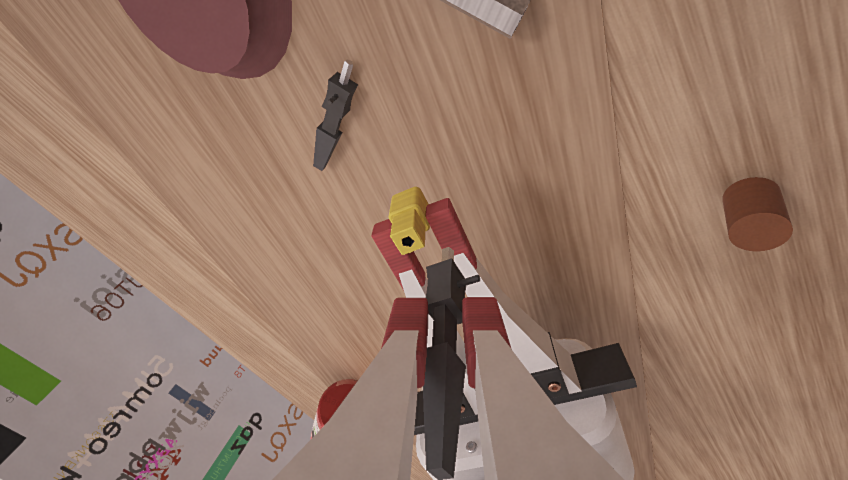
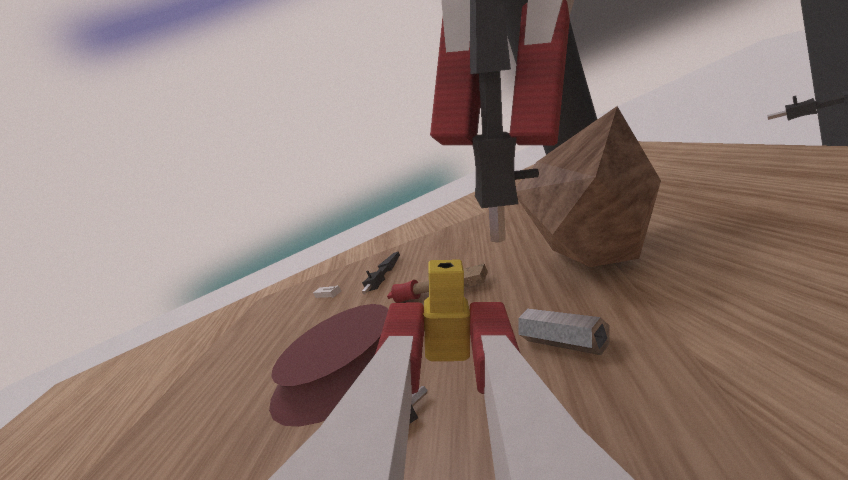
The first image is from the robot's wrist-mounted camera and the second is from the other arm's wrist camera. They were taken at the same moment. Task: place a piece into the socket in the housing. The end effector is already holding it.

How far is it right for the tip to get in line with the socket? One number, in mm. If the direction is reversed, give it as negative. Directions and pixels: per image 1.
-12.5

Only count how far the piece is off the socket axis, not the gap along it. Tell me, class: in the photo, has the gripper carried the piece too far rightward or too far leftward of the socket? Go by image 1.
It has carried it too far rightward.

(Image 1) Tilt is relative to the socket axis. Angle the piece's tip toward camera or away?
away

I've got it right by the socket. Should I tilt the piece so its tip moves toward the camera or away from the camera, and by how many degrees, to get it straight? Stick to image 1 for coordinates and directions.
Tip away from the camera, 5°

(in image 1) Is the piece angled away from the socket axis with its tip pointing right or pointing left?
Right

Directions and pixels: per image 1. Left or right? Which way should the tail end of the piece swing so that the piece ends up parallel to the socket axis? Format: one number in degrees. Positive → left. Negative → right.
-2

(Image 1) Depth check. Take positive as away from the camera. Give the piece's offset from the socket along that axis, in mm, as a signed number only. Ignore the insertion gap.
-2.3

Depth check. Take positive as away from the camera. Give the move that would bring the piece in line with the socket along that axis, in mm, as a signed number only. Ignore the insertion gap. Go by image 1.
+2.3
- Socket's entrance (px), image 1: (407,241)
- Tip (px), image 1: (447,251)
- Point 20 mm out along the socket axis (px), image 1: (403,283)
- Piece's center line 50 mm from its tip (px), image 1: (442,409)
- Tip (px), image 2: (497,240)
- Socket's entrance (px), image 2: (445,265)
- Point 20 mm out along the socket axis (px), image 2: (444,185)
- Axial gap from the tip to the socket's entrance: 7.4 mm
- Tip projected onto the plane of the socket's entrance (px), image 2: (496,269)
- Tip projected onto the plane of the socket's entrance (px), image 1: (447,236)

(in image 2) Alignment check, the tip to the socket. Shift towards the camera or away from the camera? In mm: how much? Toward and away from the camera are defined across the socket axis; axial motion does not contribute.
Away, 2.3 mm

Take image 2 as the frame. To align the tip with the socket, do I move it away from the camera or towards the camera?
Away
